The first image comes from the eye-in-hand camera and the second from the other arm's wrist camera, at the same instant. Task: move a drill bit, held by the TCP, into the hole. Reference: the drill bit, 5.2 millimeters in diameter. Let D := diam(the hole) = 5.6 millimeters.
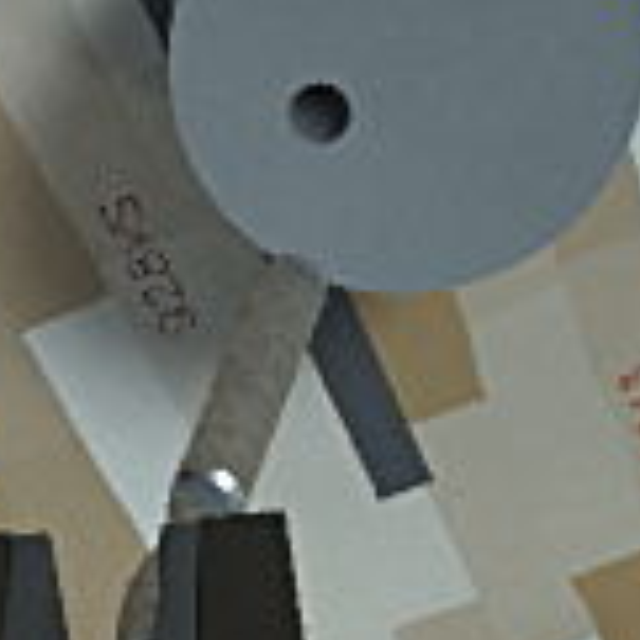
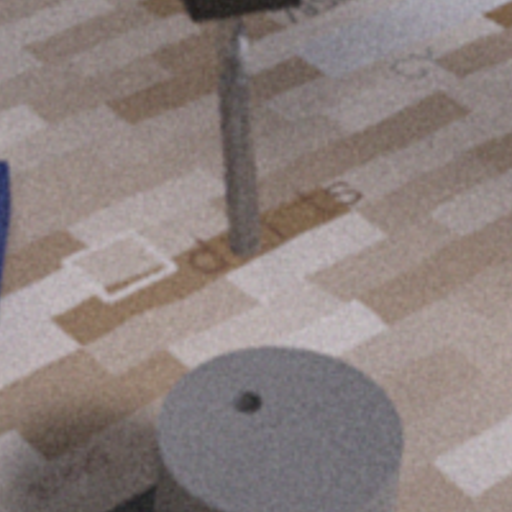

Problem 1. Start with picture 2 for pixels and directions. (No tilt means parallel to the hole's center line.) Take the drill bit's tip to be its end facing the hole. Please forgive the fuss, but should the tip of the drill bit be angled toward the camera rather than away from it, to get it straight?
No

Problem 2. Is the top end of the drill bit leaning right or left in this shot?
Left.

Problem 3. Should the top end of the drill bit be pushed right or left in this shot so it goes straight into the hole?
Right.

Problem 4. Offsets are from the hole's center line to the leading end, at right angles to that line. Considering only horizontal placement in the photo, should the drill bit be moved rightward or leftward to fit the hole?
It should be moved rightward.

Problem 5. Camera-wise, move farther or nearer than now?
Nearer

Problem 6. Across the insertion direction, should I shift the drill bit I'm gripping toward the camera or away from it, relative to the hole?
I should shift it toward the camera.

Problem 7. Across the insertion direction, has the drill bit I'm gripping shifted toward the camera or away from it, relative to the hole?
It has shifted away from the camera.
